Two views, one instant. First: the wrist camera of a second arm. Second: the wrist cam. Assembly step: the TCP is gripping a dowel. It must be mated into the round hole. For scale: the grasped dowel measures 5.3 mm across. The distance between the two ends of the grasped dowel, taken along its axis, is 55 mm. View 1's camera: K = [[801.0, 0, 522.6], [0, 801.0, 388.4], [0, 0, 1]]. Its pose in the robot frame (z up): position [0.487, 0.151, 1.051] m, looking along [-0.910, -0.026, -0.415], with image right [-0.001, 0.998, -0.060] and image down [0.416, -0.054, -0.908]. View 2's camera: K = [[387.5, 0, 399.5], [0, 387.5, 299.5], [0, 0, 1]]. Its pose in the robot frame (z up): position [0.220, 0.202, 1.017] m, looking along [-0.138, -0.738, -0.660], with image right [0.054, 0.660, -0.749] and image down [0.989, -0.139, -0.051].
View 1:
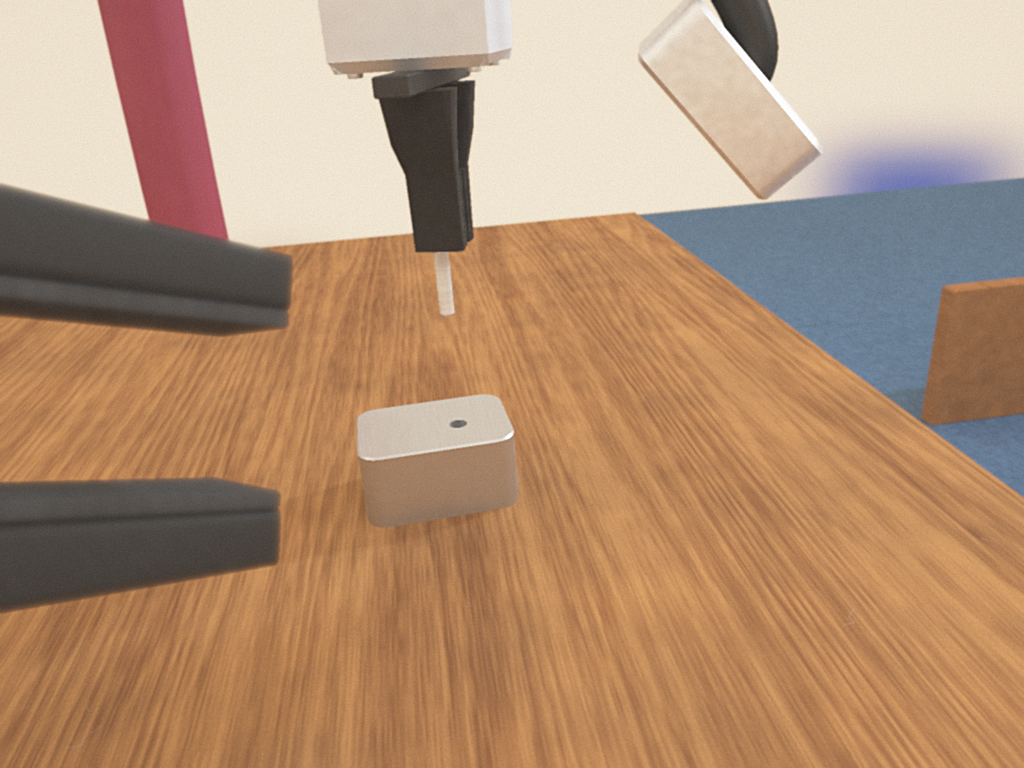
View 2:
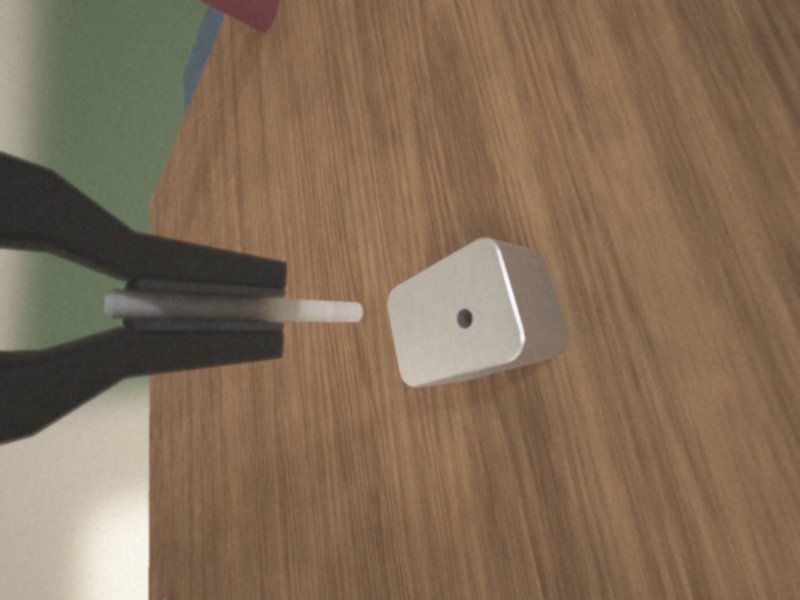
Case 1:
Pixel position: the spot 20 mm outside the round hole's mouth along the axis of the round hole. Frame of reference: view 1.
(453, 376)
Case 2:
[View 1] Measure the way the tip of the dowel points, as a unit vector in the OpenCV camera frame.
[0.06, 0.91, 0.41]
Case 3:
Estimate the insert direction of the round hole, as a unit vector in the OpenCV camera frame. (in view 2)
[0.75, 0.05, 0.66]
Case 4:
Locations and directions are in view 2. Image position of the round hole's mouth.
(464, 318)
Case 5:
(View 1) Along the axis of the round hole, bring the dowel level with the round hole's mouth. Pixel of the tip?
(458, 422)
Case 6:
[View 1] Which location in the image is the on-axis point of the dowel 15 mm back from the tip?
(443, 275)
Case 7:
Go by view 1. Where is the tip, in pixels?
(447, 314)
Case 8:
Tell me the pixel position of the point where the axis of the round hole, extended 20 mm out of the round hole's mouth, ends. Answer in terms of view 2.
(423, 317)
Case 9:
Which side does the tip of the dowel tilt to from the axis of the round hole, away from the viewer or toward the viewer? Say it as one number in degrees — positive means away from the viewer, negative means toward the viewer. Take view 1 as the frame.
0.0
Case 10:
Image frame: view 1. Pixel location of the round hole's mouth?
(458, 423)
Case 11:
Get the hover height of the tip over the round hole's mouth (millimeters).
44.5
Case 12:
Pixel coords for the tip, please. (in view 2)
(359, 312)
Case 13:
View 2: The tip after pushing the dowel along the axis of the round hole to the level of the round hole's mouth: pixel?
(464, 316)
